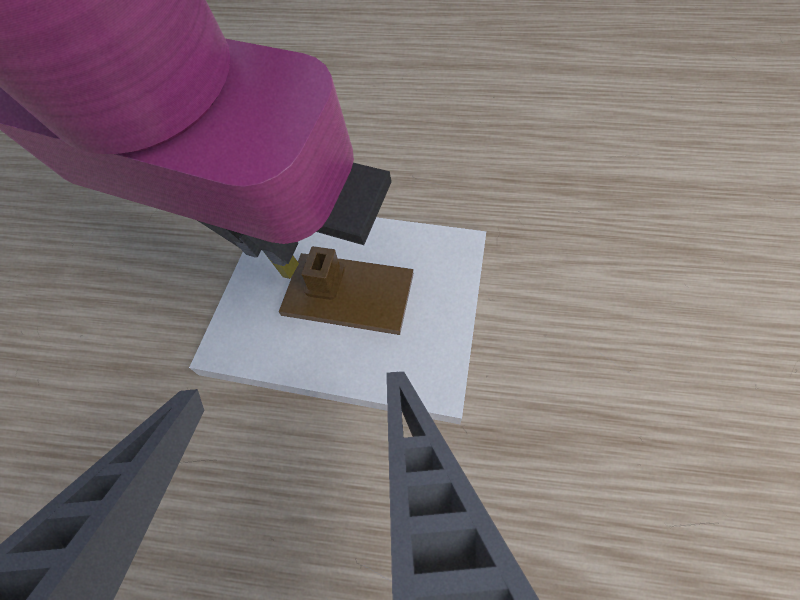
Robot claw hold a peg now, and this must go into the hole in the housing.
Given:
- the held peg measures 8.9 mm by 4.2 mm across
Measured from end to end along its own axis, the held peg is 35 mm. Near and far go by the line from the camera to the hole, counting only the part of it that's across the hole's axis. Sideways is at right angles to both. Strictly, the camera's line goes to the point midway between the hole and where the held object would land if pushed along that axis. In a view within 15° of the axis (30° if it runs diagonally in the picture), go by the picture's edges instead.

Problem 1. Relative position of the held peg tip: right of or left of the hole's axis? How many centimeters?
1.3 cm left
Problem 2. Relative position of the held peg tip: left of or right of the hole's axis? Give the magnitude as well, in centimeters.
1.3 cm left
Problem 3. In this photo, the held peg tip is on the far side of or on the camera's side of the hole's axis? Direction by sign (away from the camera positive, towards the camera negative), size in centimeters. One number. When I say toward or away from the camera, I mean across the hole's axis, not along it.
-0.1
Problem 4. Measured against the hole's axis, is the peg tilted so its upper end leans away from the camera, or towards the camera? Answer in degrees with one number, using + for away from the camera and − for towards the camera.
+6
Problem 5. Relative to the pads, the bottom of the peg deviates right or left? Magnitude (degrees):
10° right
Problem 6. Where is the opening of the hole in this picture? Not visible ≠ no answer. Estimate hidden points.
x=318, y=261
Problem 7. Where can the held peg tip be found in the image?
x=290, y=270
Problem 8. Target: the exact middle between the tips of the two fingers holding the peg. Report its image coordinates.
x=271, y=247
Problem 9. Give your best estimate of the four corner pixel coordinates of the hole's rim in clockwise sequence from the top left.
x=316, y=252, x=325, y=254, x=320, y=270, x=311, y=268
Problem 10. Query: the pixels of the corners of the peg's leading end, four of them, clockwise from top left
x=291, y=262, x=299, y=263, x=290, y=279, x=282, y=277
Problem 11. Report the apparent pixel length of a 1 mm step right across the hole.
2.1
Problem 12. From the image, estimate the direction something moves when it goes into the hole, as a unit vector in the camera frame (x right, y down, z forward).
[0.04, 0.50, 0.86]
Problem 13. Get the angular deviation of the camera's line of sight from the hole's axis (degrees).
37
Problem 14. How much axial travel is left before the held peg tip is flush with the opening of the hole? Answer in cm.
0.2 cm
